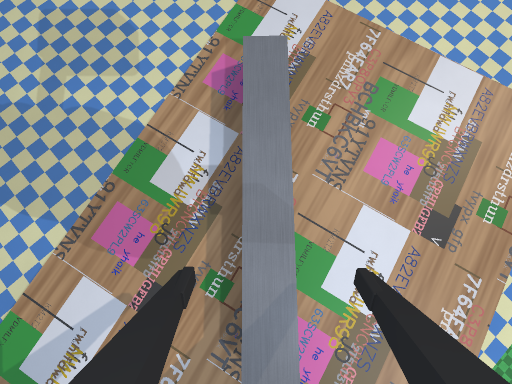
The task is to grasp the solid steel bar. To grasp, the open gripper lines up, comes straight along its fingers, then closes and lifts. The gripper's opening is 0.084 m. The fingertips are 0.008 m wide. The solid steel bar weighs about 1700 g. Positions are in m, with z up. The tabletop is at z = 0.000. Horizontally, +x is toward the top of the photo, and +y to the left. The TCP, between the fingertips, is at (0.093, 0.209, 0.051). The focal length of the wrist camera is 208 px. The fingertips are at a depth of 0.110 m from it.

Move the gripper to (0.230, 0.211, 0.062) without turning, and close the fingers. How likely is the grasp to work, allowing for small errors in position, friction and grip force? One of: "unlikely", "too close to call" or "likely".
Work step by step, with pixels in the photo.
Open fingertips: (198, 30) and (342, 31)
Their height above the table: 0.062 m
Way in: clear.
Between the pads: nothing. They close 0.040 m short of it.
Answer: unlikely
